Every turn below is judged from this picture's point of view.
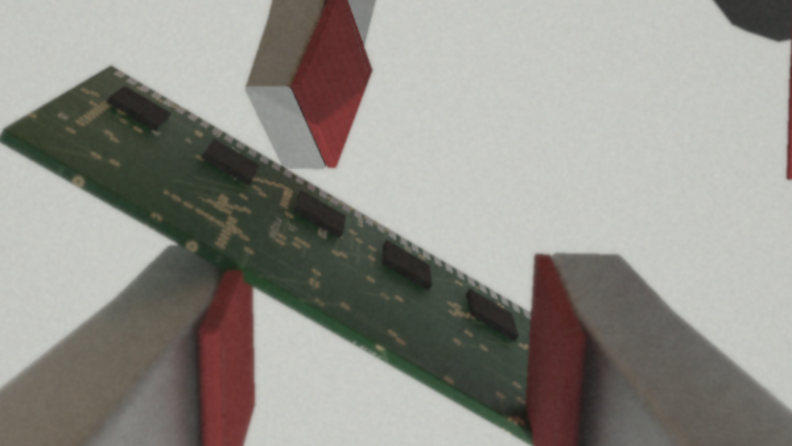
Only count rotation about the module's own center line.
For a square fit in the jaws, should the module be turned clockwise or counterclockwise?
Counterclockwise

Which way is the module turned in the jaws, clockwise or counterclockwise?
Clockwise
